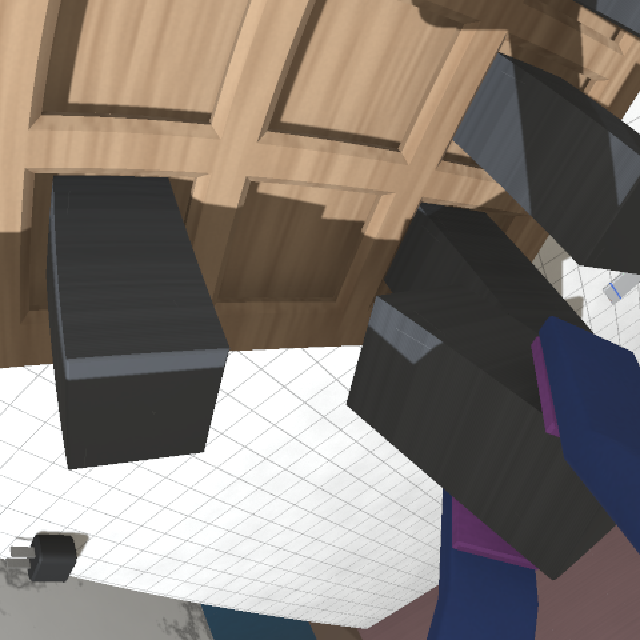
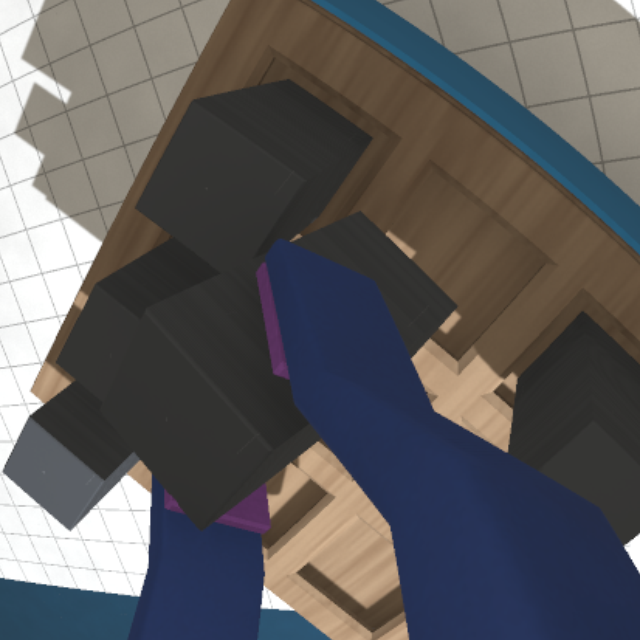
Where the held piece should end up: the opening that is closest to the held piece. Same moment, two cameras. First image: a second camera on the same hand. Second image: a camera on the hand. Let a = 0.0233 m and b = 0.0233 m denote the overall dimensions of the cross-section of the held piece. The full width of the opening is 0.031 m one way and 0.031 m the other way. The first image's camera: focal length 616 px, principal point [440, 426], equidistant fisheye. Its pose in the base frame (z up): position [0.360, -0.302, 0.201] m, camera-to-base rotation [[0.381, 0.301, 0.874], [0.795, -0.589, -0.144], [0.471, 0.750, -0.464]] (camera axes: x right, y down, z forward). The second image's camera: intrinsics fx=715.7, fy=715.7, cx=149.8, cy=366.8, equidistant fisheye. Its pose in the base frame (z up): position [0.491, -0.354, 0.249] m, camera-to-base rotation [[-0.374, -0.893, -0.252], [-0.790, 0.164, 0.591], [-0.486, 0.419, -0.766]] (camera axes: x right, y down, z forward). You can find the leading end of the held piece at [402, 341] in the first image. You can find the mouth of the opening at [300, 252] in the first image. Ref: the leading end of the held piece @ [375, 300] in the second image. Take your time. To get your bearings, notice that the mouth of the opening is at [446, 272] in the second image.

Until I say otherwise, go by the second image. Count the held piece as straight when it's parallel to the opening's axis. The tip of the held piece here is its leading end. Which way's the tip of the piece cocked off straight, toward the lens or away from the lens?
Toward

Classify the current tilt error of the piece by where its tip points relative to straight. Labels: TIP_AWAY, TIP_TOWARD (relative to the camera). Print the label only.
TIP_TOWARD

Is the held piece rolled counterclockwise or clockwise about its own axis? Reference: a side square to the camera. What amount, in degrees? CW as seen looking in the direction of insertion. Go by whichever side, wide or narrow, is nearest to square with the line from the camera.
Counterclockwise, 15°

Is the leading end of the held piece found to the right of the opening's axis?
No

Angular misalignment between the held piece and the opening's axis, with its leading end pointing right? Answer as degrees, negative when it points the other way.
+15
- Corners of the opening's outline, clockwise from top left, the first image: [253, 185], [385, 199], [338, 306], [218, 307]
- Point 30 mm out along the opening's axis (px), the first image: [353, 344]
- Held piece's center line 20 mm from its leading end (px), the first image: [478, 397]
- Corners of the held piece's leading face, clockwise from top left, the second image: [361, 213], [456, 305], [386, 382], [304, 297]
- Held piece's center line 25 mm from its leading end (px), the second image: [294, 353]
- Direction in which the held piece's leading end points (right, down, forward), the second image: [0.72, -0.39, 0.58]
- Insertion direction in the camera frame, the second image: [0.49, -0.42, 0.77]
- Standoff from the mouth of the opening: 31.8 mm
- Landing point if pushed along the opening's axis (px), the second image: [406, 251]
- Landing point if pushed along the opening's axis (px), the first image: [341, 246]
